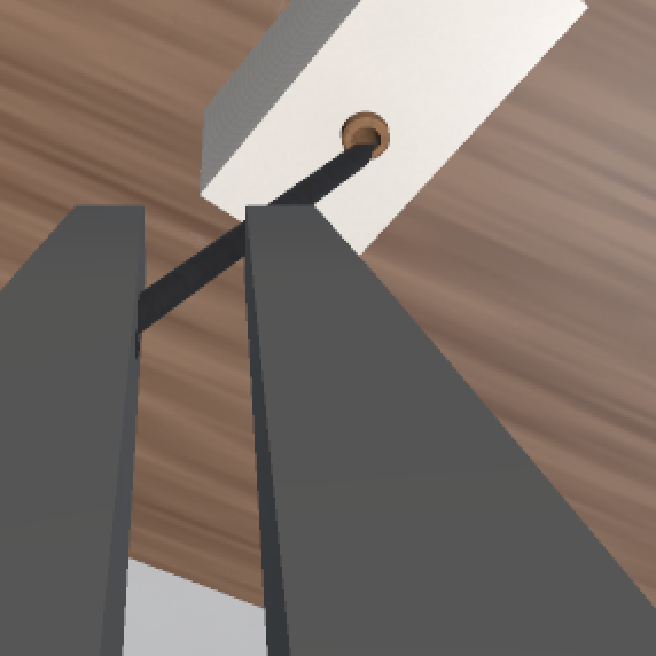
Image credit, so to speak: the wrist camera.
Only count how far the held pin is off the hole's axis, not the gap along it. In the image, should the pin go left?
Yes

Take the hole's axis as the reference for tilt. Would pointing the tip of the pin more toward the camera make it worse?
No

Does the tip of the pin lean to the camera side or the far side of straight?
It leans to the far side, by 14°.

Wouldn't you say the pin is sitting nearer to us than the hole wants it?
No

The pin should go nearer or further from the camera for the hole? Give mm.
Nearer, 1 mm.

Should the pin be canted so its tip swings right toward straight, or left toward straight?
Left

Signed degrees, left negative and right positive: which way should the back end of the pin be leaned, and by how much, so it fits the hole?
+27°
